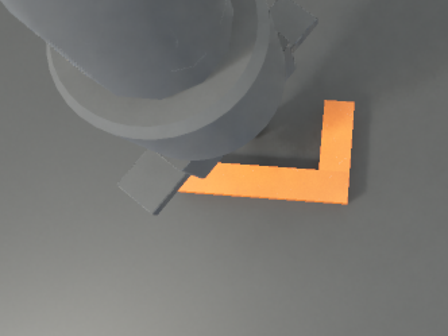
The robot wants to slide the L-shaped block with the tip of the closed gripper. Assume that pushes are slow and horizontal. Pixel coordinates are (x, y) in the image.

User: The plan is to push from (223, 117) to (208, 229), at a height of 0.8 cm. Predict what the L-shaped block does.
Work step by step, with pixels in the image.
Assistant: In the image, it goes mostly down.
The center of mass is at (285, 169).
The push's line passes left of the center of mass.
Pushing down, left of the center of mass, turns it counterclockwise.
Answer: It slides, and turns counterclockwise by about 35° (seen from above).
